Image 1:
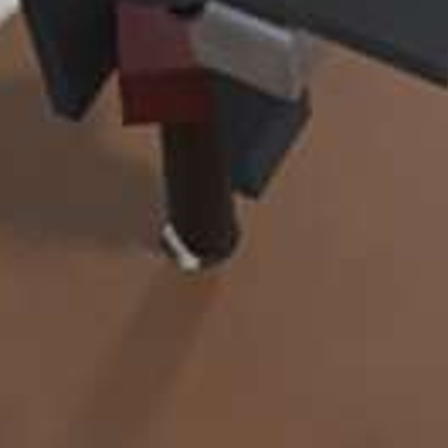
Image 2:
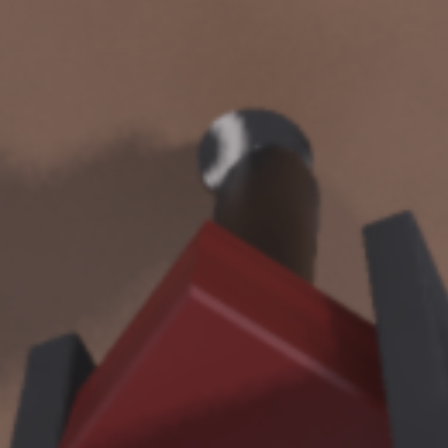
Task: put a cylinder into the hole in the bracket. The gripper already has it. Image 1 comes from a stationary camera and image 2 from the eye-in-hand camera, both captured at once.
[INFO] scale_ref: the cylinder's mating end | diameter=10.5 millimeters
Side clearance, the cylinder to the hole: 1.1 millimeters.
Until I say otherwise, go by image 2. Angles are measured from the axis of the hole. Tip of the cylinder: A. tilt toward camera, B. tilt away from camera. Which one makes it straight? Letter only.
A
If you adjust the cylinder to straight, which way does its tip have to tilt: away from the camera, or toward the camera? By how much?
Toward the camera, 4.2 degrees
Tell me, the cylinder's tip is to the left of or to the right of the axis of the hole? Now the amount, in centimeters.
Right, 0.20 cm
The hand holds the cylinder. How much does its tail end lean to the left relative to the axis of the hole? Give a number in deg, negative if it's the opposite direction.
2.8
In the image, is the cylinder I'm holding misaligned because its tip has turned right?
Yes
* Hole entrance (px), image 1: [200, 235]
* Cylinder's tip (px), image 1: [203, 240]
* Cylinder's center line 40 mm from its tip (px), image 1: [190, 74]
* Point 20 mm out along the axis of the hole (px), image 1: [189, 164]
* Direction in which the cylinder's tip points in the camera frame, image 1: [-0.05, 0.65, 0.75]
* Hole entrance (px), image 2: [254, 161]
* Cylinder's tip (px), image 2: [273, 172]
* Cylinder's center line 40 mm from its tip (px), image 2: [242, 369]
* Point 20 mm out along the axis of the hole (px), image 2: [249, 257]
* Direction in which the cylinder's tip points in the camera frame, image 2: [-0.01, -0.30, 0.95]
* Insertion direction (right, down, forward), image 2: [-0.05, -0.37, 0.93]
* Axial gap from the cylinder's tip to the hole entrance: 0.13 cm
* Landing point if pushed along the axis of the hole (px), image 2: [273, 167]
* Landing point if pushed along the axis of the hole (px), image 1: [204, 245]
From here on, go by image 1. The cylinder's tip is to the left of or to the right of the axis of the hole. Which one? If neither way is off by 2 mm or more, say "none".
none
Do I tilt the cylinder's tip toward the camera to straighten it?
No.
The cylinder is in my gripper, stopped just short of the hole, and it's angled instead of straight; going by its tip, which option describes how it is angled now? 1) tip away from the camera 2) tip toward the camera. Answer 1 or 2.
2
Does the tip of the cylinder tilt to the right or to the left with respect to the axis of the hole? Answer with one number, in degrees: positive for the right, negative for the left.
-2.4
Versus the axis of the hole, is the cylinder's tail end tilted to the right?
Yes
